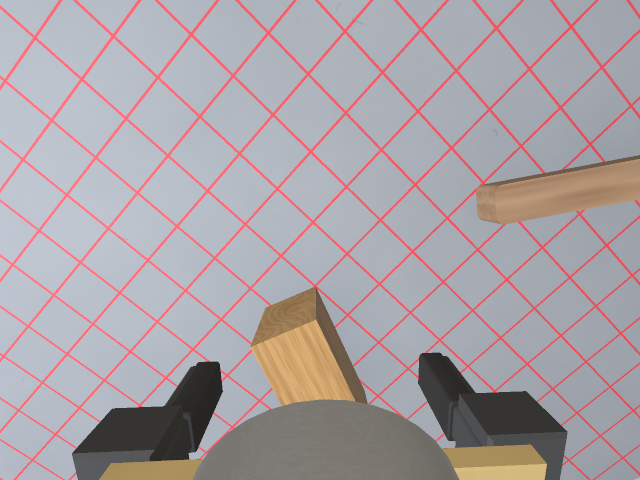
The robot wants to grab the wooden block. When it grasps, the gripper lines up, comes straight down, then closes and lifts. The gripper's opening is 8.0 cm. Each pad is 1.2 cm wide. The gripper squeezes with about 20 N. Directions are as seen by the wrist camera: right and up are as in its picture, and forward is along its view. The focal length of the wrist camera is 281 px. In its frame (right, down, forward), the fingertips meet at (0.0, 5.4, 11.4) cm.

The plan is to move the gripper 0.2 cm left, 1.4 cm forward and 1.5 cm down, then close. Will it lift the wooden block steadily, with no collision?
Yes
